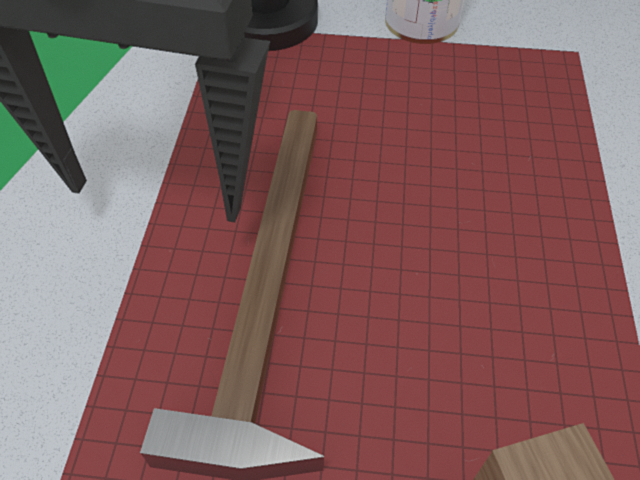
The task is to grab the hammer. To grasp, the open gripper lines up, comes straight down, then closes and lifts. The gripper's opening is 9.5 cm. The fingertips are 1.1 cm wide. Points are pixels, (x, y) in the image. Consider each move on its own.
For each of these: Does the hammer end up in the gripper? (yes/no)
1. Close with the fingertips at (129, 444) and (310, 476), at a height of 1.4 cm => no
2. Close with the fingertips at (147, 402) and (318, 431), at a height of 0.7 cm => yes
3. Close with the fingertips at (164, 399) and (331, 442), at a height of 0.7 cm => yes
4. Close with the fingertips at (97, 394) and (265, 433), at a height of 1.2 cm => no
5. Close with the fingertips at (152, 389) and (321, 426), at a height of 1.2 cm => yes
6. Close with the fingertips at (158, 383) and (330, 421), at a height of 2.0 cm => no
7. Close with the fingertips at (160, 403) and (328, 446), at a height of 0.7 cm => yes
